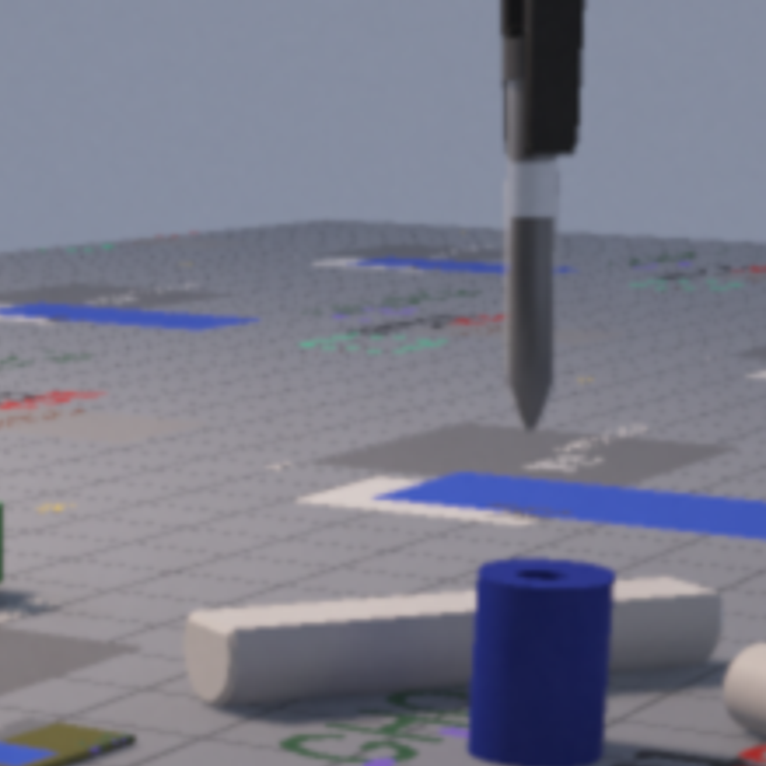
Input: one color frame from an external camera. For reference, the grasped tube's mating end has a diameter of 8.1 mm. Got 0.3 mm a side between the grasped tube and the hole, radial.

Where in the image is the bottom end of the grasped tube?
(530, 433)
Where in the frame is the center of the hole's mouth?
(542, 575)
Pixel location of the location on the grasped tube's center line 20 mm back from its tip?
(531, 306)
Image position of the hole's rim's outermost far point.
(542, 570)
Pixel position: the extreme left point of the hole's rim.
(514, 573)
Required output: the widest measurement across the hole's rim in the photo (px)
55
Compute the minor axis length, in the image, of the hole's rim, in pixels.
9
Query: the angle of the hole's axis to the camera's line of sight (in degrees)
80
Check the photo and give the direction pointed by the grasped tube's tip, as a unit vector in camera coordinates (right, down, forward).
[0.02, 0.99, 0.16]
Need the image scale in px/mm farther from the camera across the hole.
1.1
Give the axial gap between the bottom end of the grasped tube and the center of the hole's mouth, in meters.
0.023
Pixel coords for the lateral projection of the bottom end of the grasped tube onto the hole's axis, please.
(550, 435)
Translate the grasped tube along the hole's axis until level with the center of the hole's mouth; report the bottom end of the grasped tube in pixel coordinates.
(522, 572)
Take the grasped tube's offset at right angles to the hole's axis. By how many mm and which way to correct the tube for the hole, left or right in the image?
3 mm right
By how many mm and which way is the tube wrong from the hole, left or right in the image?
3 mm left
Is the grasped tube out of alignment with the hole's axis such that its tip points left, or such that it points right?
right
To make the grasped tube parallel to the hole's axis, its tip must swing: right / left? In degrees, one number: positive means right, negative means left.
-3
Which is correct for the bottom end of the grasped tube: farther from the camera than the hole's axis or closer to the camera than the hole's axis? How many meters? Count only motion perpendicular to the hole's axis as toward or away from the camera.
Unclear from this view: probably between 0.002 m closer and 0.012 m farther. A closer look or another angle would help.
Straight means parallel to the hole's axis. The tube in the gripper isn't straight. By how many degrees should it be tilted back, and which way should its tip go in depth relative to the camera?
7°, tip away from the camera
